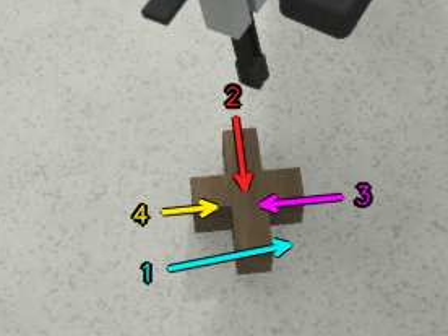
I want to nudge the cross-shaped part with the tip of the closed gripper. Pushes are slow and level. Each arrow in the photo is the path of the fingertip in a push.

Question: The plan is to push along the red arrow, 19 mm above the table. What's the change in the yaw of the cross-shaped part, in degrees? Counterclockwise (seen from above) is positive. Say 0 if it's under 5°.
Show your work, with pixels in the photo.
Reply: The push goes from (235, 118) to (244, 188).
In the photo, it goes mostly down.
The center of mass is at (246, 200).
The push's line passes through the center of mass.
Pushing down, through the center of mass, slides it with almost no turn.
Answer: 0
